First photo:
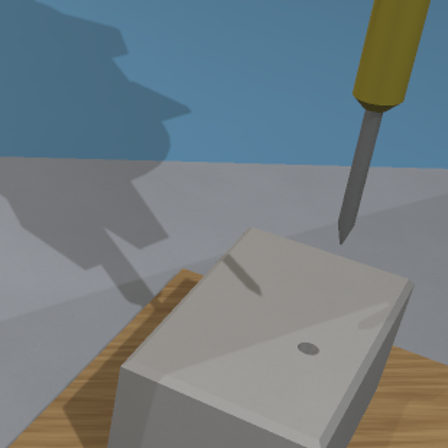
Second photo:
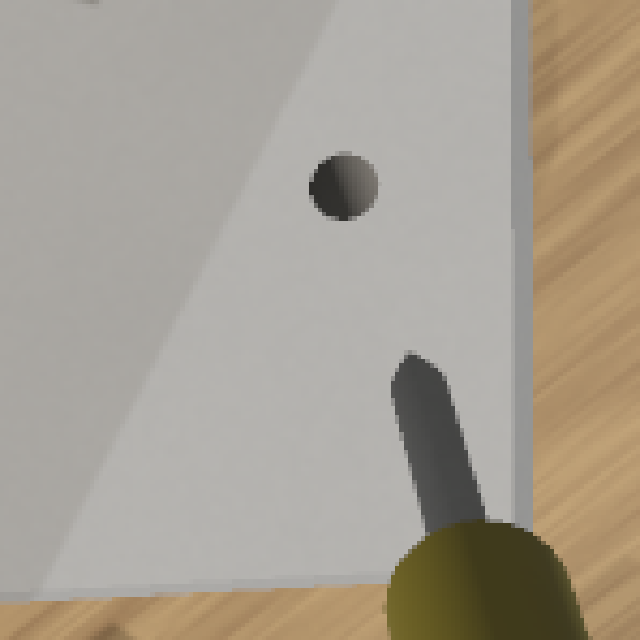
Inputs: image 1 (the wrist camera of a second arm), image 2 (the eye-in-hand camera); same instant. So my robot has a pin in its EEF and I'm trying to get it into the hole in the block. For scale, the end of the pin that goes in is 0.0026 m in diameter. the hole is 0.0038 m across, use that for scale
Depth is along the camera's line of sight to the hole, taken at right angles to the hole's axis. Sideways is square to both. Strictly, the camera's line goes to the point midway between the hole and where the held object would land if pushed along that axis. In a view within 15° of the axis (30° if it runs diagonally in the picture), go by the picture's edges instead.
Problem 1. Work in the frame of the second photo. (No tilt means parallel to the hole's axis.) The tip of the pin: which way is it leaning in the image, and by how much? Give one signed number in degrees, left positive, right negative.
-2.2°

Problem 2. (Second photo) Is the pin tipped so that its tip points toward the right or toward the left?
Its tip points toward the right.

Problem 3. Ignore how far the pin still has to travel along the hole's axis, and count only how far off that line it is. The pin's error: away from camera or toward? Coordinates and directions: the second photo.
Away from the camera.

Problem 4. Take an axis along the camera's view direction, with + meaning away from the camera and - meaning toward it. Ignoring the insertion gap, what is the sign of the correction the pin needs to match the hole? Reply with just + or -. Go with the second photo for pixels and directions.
-

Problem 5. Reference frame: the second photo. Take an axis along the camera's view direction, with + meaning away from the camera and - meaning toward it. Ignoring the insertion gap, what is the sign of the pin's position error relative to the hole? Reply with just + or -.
+
